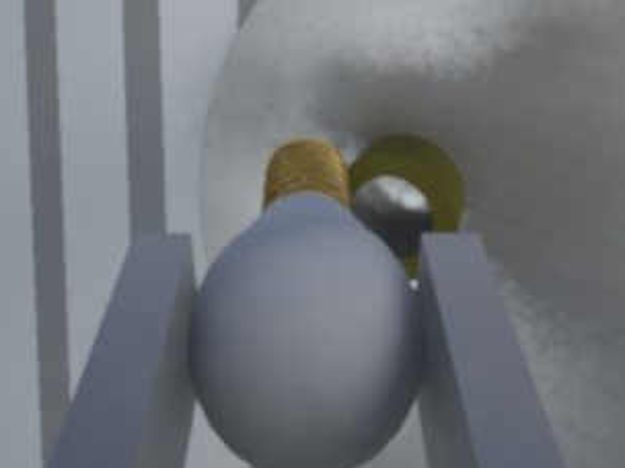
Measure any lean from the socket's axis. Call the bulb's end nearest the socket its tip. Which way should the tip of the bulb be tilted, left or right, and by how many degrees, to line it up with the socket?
Right, 19 degrees
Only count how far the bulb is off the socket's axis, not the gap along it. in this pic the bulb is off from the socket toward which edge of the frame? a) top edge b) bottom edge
a
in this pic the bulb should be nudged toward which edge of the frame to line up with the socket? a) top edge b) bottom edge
b
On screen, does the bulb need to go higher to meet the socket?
No
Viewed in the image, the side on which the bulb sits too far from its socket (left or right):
Left
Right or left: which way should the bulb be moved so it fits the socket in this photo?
right
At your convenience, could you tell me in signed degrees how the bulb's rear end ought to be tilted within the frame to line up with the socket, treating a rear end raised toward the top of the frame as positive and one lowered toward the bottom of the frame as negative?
+21°
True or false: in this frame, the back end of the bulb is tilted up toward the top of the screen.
False
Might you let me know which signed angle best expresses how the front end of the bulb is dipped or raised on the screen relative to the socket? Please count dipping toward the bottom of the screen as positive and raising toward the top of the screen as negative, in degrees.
-21°
